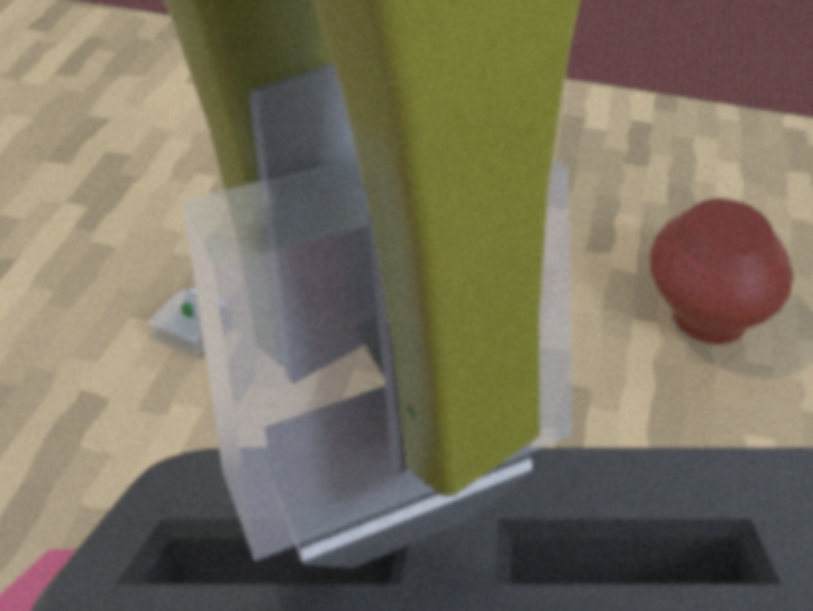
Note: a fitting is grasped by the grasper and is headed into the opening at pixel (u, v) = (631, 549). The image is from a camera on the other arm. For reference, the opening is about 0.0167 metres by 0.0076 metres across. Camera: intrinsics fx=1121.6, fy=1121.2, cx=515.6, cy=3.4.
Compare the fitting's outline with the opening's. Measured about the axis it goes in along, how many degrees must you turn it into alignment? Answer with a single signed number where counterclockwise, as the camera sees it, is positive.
-26.9 degrees
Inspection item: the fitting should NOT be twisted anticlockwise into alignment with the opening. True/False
True
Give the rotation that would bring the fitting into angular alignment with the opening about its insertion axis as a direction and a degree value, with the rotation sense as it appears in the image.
clockwise 26.9 deg
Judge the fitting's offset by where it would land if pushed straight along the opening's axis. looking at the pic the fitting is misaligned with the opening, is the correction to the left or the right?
to the right
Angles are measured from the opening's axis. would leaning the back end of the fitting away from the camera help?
yes
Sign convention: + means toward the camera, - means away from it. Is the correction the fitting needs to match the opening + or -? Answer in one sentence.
The correction is +.
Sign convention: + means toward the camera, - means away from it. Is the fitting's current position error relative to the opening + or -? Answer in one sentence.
The error is -.
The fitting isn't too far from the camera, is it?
Yes, it is.
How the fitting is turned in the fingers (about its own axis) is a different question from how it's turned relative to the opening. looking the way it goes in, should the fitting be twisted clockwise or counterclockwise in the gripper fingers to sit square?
counterclockwise
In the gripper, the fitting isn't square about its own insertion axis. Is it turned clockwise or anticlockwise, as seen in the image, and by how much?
clockwise, 16.2°
